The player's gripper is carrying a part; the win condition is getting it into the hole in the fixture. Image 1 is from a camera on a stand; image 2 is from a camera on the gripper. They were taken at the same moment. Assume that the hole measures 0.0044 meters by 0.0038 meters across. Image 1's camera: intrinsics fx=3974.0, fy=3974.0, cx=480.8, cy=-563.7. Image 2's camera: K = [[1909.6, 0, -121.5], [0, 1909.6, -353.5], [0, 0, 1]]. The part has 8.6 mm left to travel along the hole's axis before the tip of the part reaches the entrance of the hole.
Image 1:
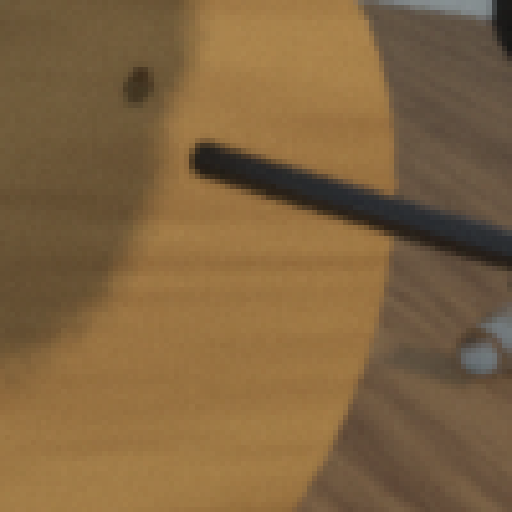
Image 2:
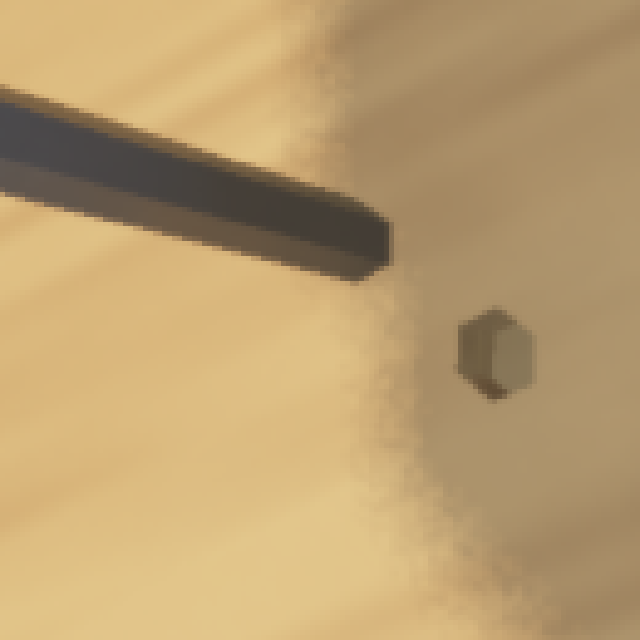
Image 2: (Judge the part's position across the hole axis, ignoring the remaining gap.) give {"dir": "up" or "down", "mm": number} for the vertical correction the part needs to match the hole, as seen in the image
{"dir": "down", "mm": 4}
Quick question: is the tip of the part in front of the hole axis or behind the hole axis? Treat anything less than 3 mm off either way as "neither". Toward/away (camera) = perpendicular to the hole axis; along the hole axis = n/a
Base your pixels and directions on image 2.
Behind
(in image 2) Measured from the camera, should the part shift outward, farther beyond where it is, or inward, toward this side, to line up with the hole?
Inward
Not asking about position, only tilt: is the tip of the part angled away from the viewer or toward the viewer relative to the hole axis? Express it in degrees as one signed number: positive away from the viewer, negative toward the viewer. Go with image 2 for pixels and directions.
0
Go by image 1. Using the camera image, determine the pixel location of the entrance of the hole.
x=138, y=86
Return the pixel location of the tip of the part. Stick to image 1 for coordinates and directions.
x=199, y=157
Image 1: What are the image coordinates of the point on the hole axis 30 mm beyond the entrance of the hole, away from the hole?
x=370, y=153
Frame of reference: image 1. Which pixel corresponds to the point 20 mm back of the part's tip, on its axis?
x=356, y=204
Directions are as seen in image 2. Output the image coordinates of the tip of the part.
x=360, y=241
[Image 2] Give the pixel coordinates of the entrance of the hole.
x=495, y=354
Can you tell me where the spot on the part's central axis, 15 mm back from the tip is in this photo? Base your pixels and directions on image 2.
x=204, y=197
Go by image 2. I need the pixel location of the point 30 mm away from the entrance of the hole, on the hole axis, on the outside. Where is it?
x=189, y=288
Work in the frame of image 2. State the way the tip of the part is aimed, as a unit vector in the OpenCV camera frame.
[0.61, 0.35, 0.71]
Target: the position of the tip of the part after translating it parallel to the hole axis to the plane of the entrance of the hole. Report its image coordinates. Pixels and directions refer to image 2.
x=433, y=263
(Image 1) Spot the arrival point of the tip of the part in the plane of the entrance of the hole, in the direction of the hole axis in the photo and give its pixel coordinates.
x=135, y=138
